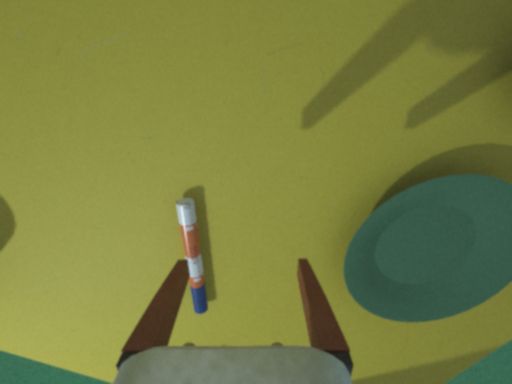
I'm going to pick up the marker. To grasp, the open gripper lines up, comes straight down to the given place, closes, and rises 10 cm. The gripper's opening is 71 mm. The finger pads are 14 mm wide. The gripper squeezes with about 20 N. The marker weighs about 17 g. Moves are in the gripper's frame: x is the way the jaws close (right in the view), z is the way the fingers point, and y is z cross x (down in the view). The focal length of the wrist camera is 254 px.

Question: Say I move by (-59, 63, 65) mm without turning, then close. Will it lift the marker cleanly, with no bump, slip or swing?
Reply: No.

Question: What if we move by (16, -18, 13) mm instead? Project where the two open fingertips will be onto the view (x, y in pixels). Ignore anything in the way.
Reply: (213, 231) and (319, 231)

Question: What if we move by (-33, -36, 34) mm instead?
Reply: (147, 194) and (247, 194)

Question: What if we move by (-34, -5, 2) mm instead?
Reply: (136, 259) and (244, 258)

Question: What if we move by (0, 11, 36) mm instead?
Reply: (201, 246) and (290, 245)

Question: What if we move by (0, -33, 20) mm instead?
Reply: (190, 207) and (296, 206)

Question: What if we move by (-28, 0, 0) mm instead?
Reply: (146, 267) and (255, 266)

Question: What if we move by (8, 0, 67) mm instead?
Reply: (215, 215) and (295, 214)
